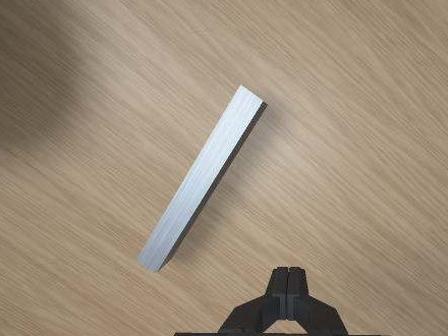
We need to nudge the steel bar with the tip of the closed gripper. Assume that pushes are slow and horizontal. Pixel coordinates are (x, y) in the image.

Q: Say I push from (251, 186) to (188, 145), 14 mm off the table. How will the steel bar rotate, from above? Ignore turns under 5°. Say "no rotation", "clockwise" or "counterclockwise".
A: counterclockwise
